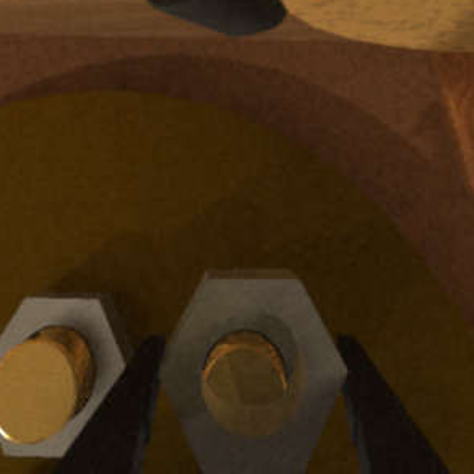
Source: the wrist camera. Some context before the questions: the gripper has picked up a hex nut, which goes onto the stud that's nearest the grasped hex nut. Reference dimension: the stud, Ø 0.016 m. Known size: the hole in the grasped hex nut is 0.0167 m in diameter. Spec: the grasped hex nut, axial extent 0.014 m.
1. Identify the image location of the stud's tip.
[243, 396]
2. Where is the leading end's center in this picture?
[248, 352]
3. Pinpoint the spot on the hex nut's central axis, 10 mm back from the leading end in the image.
[252, 366]
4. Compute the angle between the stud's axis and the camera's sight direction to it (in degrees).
10.8°
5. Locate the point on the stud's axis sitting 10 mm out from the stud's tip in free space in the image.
[242, 410]
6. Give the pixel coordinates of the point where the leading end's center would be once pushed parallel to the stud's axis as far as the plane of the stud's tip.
[248, 347]
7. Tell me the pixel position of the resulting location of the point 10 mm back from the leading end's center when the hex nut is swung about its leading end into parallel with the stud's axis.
[247, 363]
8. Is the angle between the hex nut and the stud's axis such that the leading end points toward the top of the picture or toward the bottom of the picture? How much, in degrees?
Up, 3.0°
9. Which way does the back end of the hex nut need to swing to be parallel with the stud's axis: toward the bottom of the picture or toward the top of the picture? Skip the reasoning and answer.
Up
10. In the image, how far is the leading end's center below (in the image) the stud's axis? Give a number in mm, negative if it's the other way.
-7
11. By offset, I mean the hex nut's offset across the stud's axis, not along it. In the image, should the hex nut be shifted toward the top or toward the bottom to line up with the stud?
Toward the bottom
